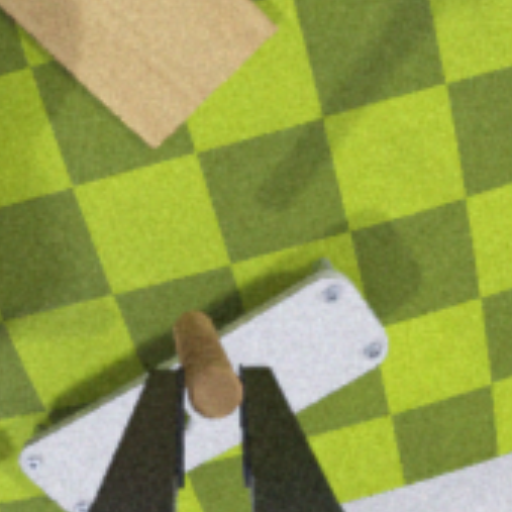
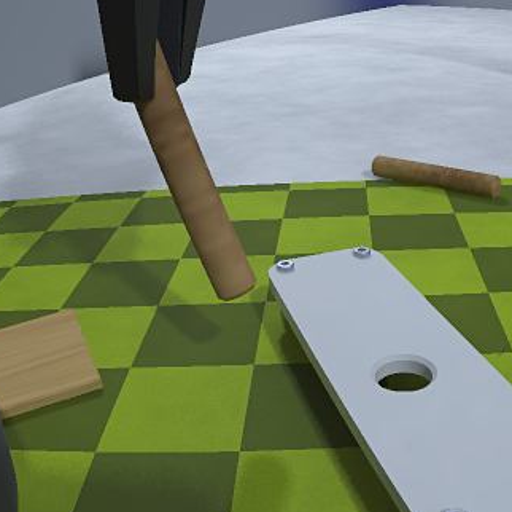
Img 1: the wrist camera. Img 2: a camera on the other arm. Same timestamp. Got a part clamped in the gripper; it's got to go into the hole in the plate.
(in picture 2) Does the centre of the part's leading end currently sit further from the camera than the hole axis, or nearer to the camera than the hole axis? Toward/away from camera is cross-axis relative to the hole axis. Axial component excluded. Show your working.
Picture 2: tip at (239, 292), hole at (403, 372)
Picture 1: tip at (192, 329), hole at (170, 422)
Let g be the gap along the axis, d the offset away from picture 2's camera, and s the offset to the right in picture 2
s ≈ -35.3 mm
In picture 2 it looks 17.7 mm out along the axis: 0.82 g + 0.56 d + 0.08 s = 17.7
In picture 1 it looks 5.5 mm across the axis (right is positive): 0.93 d + 0.36 s = 5.5
Solving: g = 11.7 mm, d = 19.6 mm
Answer: further
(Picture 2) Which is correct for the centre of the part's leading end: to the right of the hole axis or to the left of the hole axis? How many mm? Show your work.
Tip at (239, 292), hole at (403, 372)
Gap along the axis ≈ 11.7 mm
Pushed straight in, it lands at (244, 336)
Its miss has a component of 156.0 px to the left
Scale that way ≈ 4.42 px/mm
Offset = 156.0 / 4.42 = 35.3 mm
Answer: 35.3 mm left
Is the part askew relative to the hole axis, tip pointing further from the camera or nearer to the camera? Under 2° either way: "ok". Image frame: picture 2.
nearer
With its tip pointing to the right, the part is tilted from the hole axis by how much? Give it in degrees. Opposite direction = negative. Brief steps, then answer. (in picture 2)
Tip at (239, 292)
30 mm back along its center line: (185, 171)
If it were straight, that would be at (225, 166)
The difference has a component of 44.2 px to the left
At about 4.5 px/mm, that's 44.2 / 4.5 = 9.8 mm
Its rear end leans asin(9.8 / 30) = 19° that way, so its tip points to the right
Answer: +19
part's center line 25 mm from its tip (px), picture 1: (200, 350)
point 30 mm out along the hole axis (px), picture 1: (169, 493)
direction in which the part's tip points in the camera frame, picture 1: [-0.10, 0.04, 0.99]
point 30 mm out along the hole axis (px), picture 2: (403, 243)
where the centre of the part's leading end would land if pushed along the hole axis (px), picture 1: (192, 305)
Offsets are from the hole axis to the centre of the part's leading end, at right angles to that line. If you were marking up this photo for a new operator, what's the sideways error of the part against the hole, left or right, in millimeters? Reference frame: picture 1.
Right, 6.3 mm
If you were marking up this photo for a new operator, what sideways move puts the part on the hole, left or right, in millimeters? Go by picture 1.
Left, 6.3 mm
